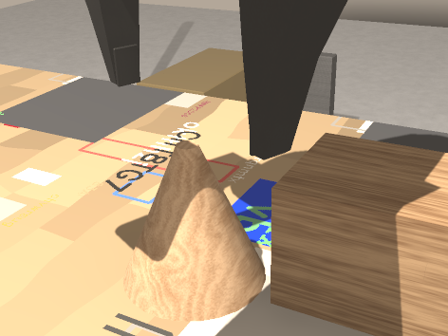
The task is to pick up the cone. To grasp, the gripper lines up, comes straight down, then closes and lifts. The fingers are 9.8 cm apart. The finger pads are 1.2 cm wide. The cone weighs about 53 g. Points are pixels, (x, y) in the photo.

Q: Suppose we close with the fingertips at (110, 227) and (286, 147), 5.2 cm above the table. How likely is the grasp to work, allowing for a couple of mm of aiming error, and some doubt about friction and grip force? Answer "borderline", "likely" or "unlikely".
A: borderline
